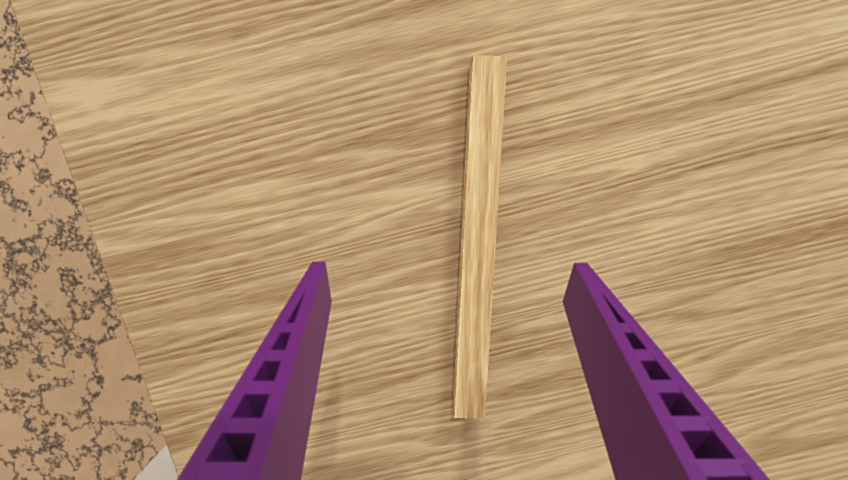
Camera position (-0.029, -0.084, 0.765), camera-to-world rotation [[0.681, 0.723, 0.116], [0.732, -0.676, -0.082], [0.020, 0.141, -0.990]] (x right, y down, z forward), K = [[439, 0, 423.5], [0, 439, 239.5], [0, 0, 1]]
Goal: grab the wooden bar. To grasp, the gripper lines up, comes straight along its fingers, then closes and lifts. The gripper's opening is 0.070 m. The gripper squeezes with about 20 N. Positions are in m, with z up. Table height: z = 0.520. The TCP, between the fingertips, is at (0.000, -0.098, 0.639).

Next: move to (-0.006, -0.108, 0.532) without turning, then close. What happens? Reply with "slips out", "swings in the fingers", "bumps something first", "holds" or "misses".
bumps something first
